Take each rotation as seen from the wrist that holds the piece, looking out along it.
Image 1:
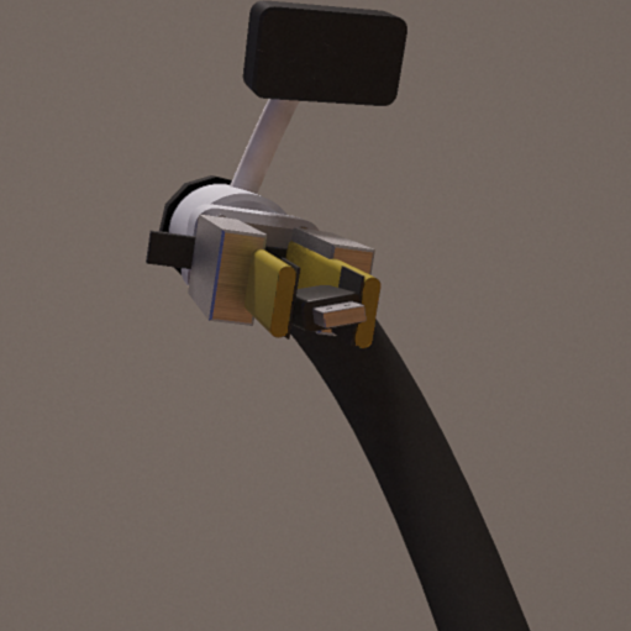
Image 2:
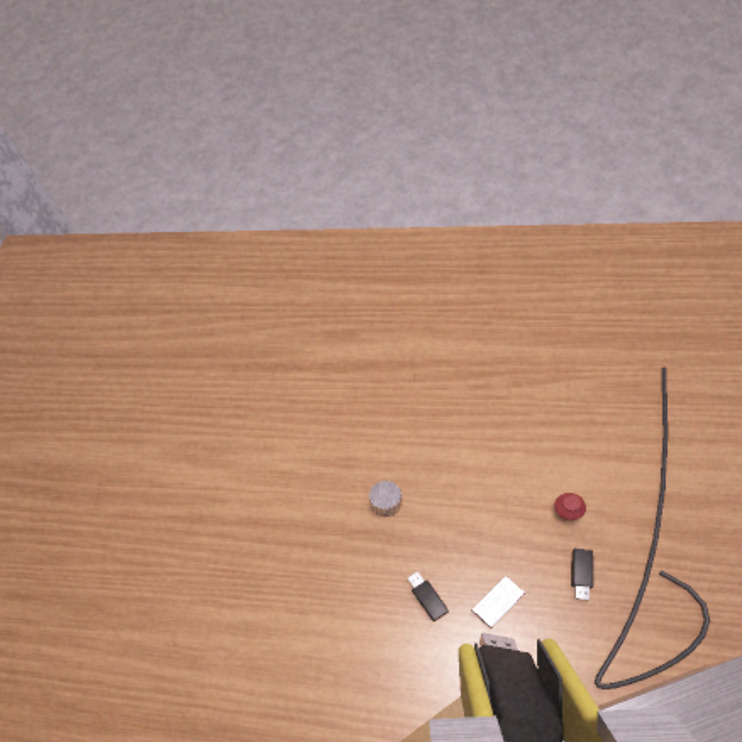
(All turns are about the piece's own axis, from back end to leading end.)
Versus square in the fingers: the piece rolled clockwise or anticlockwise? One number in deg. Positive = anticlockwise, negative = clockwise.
-16
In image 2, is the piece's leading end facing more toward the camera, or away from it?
away
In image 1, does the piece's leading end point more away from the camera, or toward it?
toward
